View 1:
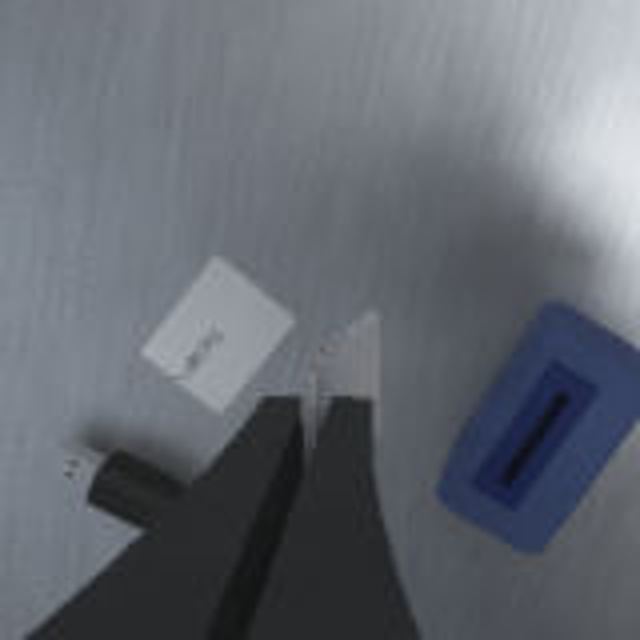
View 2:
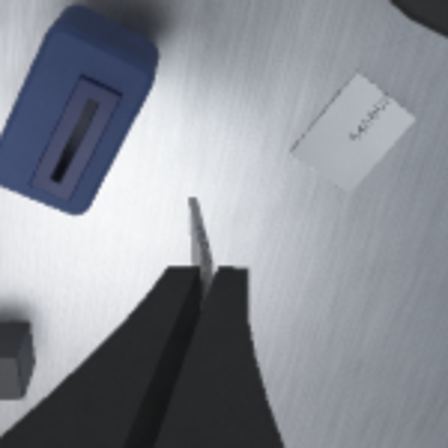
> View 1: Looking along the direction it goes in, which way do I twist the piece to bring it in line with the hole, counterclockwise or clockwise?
Twist it 29° clockwise.

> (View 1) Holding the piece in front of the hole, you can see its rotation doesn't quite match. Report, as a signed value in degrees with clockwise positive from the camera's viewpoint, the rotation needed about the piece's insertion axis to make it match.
+29 degrees

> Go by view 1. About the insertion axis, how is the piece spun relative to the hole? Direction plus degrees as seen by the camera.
CCW 29°

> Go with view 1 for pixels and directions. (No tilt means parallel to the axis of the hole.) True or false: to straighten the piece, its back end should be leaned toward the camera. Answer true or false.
true

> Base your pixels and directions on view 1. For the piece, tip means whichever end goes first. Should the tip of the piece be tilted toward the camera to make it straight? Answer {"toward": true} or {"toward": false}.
{"toward": false}

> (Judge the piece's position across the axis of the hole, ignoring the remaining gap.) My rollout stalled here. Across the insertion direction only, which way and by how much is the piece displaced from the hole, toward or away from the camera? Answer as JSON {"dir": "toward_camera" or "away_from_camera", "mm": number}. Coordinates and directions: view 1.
{"dir": "toward_camera", "mm": 10.0}

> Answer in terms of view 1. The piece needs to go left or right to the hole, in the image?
Right

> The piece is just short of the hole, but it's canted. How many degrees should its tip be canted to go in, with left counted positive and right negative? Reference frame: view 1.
+6°

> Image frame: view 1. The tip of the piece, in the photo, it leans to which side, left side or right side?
right

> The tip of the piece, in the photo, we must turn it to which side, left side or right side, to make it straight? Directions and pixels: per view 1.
left
